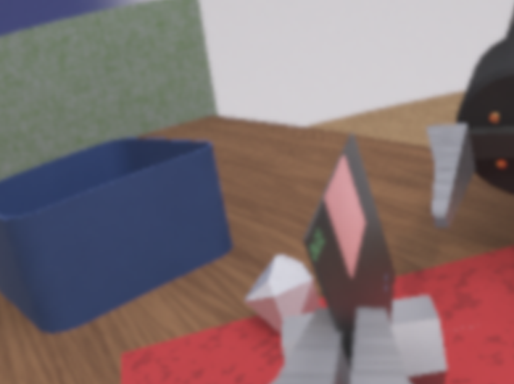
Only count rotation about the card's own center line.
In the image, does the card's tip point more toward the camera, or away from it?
Away
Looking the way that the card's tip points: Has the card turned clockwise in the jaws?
No
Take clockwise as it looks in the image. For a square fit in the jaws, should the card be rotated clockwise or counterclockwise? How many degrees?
Clockwise, 17 degrees
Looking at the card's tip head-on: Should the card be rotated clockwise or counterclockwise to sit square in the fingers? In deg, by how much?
Counterclockwise, 17 degrees
